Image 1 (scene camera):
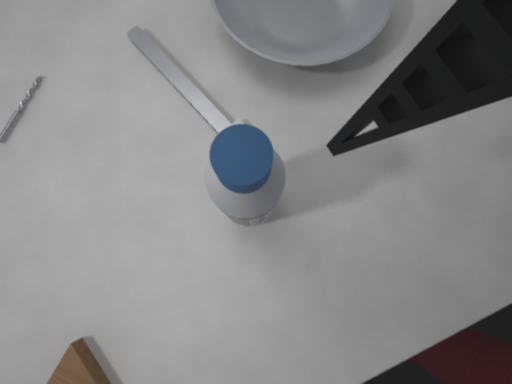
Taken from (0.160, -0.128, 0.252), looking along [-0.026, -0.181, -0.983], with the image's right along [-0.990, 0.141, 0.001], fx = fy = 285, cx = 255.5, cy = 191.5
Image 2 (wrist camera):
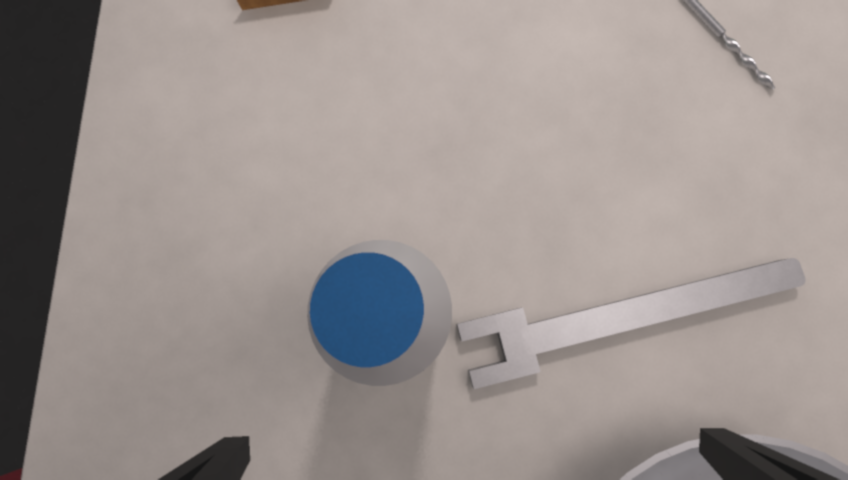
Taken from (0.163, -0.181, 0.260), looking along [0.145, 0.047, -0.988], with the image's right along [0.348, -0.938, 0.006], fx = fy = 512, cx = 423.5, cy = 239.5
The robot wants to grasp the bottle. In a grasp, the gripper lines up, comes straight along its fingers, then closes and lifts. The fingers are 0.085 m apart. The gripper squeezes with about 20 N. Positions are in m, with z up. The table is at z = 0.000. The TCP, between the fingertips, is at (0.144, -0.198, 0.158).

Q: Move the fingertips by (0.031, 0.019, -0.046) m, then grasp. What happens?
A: It's held firmly, and lifts cleanly.

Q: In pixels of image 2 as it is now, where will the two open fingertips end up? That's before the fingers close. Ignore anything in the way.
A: (283, 277) and (579, 273)

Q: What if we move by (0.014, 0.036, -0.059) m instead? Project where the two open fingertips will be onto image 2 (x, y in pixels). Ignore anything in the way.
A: (223, 312) and (497, 308)

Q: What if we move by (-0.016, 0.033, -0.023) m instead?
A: (123, 440) and (490, 434)
